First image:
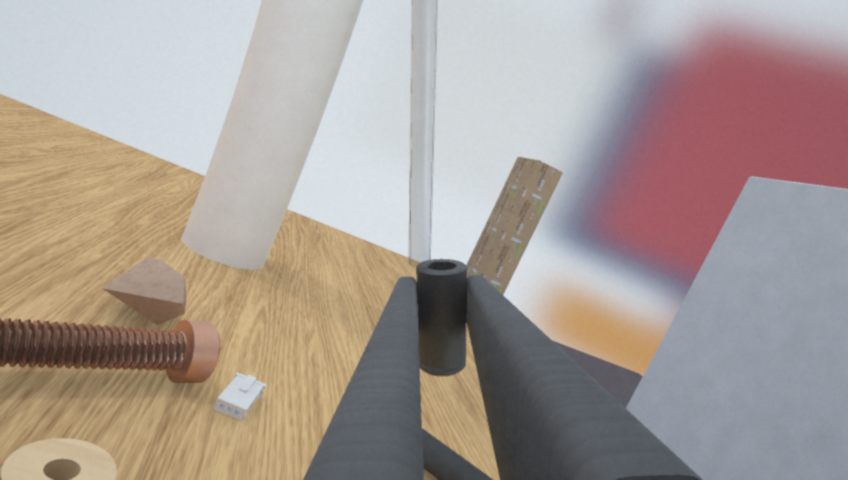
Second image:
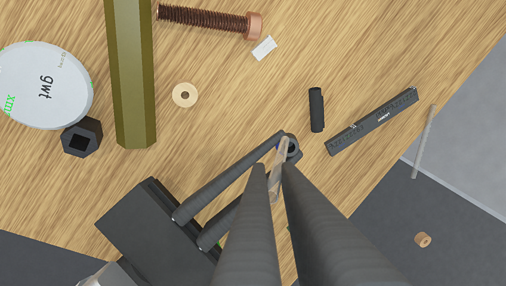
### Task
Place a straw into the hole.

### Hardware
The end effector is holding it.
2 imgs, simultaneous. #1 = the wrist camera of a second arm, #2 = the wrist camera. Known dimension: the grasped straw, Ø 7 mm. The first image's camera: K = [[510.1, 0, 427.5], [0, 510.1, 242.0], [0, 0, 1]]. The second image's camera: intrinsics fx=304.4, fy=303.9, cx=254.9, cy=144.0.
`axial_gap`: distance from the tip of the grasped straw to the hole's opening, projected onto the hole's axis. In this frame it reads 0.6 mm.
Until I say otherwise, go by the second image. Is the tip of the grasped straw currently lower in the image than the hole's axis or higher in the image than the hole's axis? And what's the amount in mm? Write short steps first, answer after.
Tip at [285, 140], hole at [289, 147]
Gap along the axis ≈ 0.6 mm
Pushed straight in, it lands at [285, 139]
Its miss has a component of 7.4 px toward the top of the picture
Scale that way ≈ 1.24 px/mm
Offset = 7.4 / 1.24 = 6.0 mm
Answer: higher, 6.0 mm

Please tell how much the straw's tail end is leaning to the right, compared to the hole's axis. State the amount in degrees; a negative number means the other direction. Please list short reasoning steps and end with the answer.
Tip at [285, 140]
50 mm back along its center line: [280, 159]
If it were straight, that would be at [286, 151]
The difference has a component of 6.2 px to the left
At about 1.59 px/mm, that's 6.2 / 1.59 = 3.9 mm
Its tail end leans asin(3.9 / 50) = 4° that way, so its tip points to the right
Answer: -4

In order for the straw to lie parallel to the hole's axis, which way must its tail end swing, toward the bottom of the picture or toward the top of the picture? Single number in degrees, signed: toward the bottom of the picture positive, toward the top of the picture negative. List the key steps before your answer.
Tip at [285, 140]
50 mm back along its center line: [280, 159]
If it were straight, that would be at [286, 151]
The difference has a component of 8.3 px toward the bottom of the picture
At about 1.55 px/mm, that's 8.3 / 1.55 = 5.4 mm
Its tail end leans asin(5.4 / 50) = 6° that way, so its tip points toward the top of the picture
Answer: -6
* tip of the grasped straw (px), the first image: [419, 262]
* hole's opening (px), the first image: [441, 265]
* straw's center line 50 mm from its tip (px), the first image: [422, 96]
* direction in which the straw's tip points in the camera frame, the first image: [-0.02, 0.92, 0.38]
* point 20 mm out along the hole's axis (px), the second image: [290, 151]
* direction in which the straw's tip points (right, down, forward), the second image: [0.15, -0.26, 0.95]
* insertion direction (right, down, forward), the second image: [0.08, -0.16, 0.98]
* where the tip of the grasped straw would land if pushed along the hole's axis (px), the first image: [419, 264]

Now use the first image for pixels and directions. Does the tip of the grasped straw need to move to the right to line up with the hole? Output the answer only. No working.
yes

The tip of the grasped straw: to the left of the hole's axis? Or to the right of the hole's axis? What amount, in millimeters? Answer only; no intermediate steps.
left, 6.8 mm

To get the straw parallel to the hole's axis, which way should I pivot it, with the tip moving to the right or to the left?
right

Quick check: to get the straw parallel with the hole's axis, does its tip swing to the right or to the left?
right
